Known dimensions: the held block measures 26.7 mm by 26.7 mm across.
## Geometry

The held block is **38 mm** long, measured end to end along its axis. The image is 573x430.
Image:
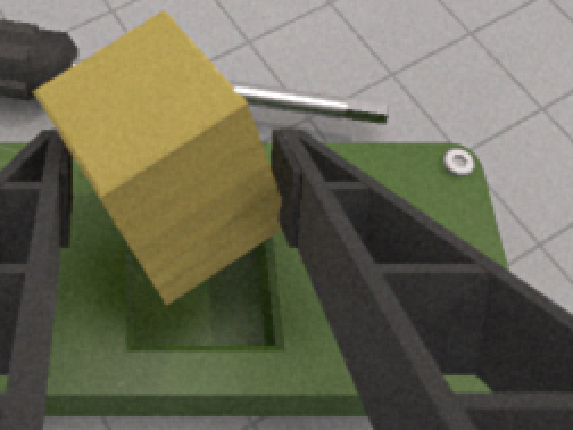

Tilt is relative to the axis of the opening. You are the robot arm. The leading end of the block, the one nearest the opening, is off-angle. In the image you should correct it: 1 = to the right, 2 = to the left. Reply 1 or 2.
2
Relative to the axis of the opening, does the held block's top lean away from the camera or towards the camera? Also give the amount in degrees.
away, 3 degrees
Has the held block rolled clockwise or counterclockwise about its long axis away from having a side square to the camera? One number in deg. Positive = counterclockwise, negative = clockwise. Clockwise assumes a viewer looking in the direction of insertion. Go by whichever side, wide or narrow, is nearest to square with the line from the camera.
8
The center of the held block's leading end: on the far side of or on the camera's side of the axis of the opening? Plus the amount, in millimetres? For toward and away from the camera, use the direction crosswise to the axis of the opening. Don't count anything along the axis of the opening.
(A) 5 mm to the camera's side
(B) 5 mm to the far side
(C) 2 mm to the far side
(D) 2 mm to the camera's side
B
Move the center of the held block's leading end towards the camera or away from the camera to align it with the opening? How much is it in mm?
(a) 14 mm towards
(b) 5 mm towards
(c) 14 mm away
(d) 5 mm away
b
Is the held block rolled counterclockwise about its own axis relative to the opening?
yes
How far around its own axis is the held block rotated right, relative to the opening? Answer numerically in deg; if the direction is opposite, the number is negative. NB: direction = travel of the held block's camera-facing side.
28
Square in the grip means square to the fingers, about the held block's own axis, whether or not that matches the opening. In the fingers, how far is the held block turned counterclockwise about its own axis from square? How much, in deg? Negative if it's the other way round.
27
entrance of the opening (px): (201, 275)
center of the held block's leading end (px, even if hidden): (192, 215)
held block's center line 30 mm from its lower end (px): (148, 124)
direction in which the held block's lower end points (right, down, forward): [0.32, 0.62, 0.71]
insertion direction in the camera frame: [0.00, 0.54, 0.84]
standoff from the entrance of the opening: 16 mm
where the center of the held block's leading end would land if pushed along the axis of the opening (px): (186, 245)
